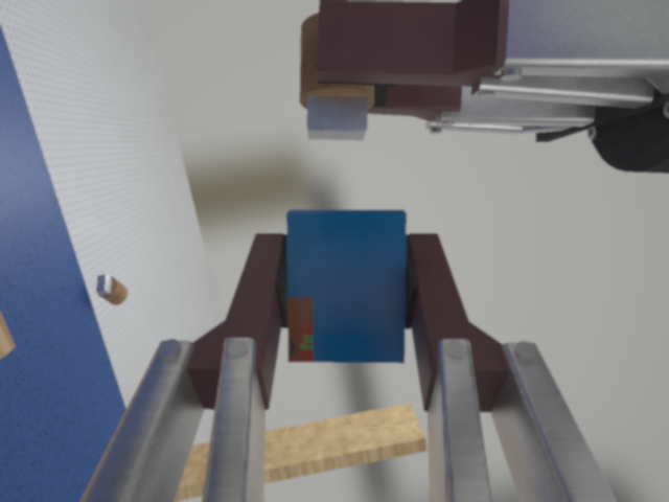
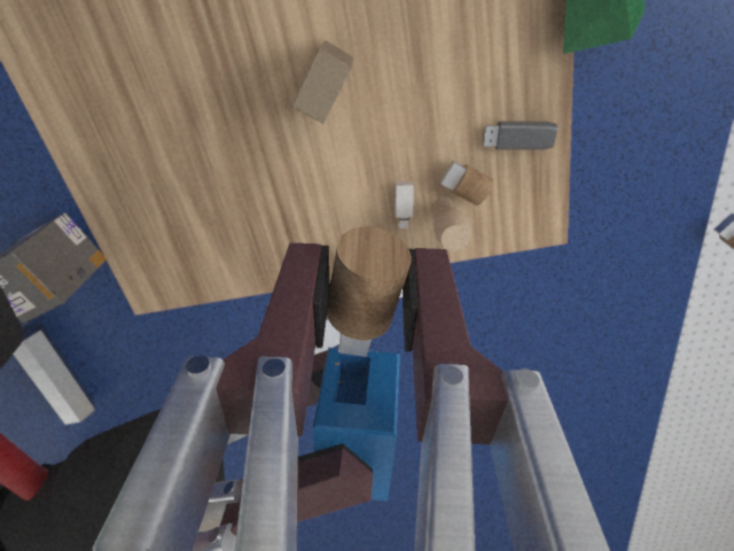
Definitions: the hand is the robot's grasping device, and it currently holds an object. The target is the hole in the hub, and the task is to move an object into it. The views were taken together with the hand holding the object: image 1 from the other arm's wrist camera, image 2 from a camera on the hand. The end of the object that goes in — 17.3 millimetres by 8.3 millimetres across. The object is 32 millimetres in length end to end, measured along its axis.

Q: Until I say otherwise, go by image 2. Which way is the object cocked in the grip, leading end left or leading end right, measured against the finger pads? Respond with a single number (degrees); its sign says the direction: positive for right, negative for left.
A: -9

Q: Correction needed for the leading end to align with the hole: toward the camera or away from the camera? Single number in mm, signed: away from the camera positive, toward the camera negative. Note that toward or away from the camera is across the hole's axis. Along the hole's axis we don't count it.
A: 0.0

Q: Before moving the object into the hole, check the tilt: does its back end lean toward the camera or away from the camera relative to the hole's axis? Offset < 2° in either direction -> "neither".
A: neither

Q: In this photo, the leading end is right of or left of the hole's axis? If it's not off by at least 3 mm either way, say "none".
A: none

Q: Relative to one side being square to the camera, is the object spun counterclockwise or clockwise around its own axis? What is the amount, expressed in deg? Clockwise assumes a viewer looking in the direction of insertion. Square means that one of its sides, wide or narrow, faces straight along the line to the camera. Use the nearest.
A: 8° counterclockwise

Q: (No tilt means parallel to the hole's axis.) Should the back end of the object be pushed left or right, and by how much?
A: Left, 9°

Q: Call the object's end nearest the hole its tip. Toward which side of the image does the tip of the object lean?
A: Left

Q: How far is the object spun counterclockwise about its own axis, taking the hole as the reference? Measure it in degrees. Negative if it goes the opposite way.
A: 3
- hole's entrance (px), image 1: (336, 210)
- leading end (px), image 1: (336, 135)
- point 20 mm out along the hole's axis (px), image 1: (336, 142)
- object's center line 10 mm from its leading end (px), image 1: (336, 102)
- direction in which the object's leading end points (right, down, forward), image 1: [-0.01, 1.00, -0.07]
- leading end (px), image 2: (353, 333)
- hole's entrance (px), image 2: (352, 378)
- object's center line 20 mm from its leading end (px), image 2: (365, 286)
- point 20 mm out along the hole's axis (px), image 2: (353, 338)
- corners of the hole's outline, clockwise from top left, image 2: (340, 354), (370, 357), (365, 405), (332, 402)
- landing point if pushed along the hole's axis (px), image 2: (352, 378)
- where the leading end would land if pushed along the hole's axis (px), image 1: (336, 210)

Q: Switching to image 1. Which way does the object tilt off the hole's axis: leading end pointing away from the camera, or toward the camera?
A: toward
